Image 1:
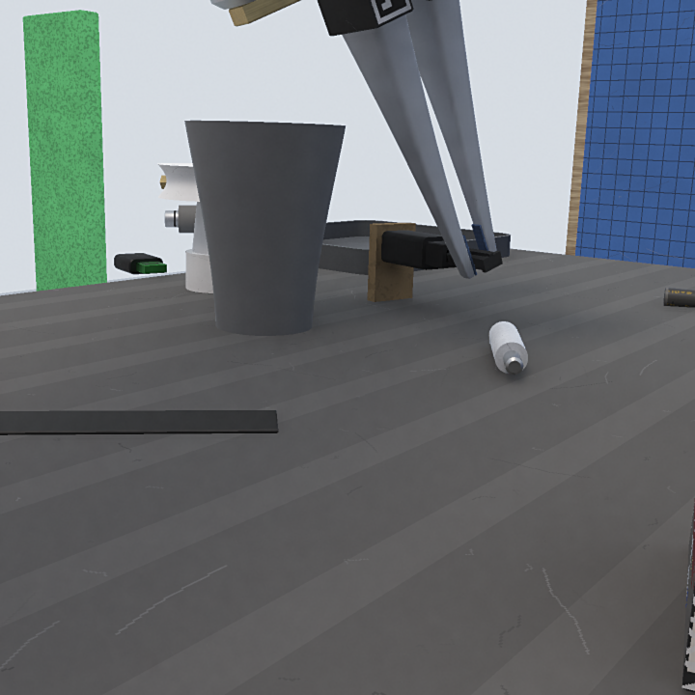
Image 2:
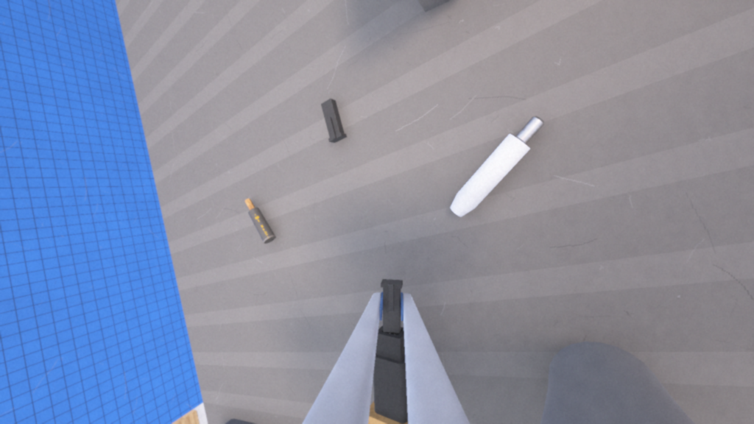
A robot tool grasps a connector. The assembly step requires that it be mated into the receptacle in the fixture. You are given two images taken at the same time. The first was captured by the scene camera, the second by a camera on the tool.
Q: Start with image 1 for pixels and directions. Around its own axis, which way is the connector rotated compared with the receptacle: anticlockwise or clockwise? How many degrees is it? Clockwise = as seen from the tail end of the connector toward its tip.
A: 19° anticlockwise
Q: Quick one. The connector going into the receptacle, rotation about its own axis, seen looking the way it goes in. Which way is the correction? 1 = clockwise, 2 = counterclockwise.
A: 1
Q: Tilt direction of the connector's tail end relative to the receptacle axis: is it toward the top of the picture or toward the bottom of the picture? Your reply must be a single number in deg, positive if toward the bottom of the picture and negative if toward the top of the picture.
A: 0
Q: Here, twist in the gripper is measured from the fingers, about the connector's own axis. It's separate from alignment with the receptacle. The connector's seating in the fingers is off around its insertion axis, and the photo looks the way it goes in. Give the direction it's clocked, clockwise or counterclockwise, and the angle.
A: clockwise, 6°
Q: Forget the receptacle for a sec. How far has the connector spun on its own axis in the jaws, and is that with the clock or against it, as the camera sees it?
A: 6 degrees with the clock
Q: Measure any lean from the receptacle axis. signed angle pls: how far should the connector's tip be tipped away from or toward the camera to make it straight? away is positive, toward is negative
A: -3°
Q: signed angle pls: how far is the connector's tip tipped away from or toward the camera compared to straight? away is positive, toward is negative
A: +3°
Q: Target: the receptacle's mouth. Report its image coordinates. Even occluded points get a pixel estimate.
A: [453, 255]
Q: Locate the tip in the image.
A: [454, 255]
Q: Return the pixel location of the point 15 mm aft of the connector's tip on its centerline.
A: [478, 259]
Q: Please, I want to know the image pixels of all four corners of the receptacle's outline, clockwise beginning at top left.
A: [446, 249], [461, 248], [460, 261], [446, 263]
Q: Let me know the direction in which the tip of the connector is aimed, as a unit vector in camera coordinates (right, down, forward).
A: [-0.56, -0.18, 0.81]
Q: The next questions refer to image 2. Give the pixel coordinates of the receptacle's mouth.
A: [392, 330]
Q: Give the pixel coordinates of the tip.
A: [391, 330]
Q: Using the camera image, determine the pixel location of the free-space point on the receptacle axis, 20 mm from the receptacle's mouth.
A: [390, 289]
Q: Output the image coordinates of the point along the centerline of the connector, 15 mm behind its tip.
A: [391, 299]
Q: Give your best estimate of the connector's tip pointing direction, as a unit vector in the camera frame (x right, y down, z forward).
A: [0.01, 0.99, 0.10]
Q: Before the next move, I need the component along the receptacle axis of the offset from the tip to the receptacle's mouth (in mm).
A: 0.4
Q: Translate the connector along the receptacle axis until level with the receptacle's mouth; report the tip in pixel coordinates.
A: [392, 330]
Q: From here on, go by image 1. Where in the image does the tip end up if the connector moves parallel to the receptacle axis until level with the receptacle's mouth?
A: [453, 255]
